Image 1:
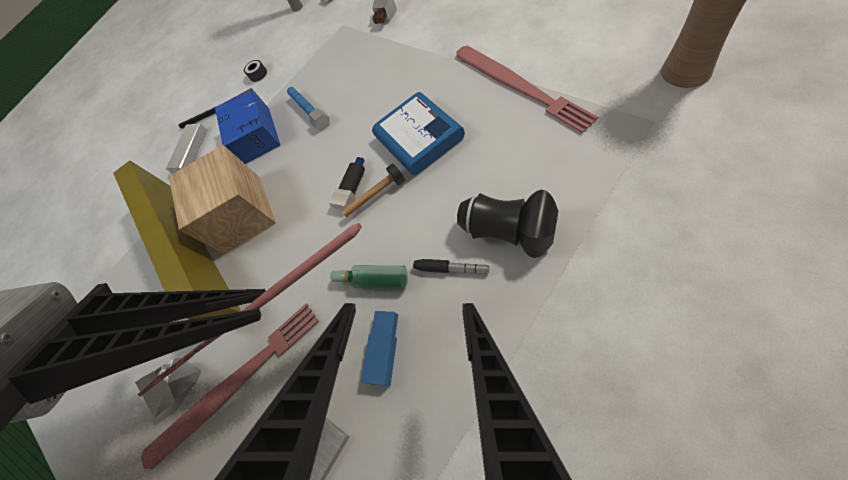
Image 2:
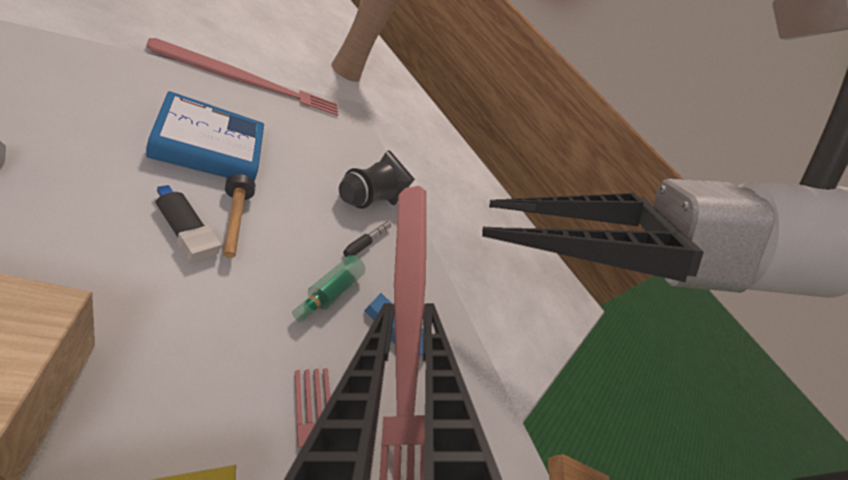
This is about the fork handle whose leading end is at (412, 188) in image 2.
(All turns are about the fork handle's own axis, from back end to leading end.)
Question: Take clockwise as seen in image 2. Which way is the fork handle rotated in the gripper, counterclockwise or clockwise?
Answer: Counterclockwise

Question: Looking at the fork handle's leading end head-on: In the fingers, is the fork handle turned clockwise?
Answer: Yes

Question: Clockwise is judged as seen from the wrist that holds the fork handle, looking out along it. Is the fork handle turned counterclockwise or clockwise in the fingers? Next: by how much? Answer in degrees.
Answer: Counterclockwise, 17 degrees

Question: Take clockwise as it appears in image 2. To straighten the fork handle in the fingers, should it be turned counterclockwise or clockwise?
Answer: Clockwise
